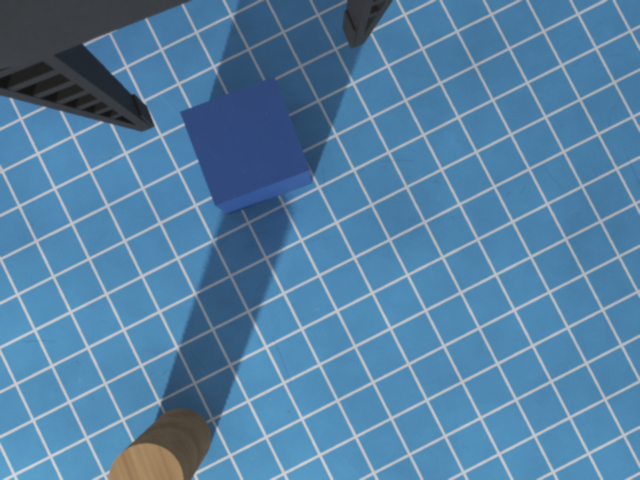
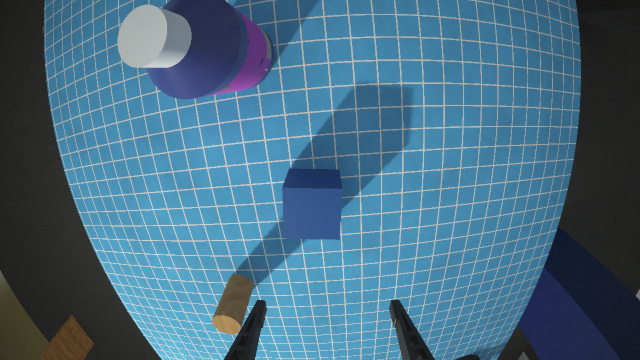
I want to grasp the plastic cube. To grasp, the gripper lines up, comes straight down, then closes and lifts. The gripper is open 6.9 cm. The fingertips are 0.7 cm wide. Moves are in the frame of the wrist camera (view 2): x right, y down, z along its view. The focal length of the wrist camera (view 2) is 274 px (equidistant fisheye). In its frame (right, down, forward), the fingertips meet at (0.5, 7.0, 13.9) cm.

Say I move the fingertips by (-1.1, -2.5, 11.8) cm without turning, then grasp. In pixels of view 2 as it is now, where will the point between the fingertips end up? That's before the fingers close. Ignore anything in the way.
(313, 227)

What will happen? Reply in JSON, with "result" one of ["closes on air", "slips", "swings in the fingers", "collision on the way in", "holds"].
{"result": "holds"}

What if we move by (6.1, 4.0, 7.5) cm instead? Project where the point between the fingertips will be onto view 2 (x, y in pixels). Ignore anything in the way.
(395, 306)

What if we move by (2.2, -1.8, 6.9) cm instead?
(353, 246)
